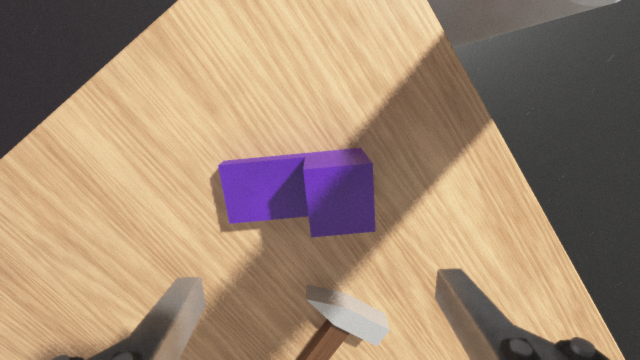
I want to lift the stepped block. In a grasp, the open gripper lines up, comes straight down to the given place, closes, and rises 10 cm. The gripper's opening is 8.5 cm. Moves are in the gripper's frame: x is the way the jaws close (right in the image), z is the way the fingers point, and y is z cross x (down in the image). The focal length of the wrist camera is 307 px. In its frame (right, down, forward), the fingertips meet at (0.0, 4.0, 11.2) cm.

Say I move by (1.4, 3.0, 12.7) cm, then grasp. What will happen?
It's held firmly, and lifts cleanly.
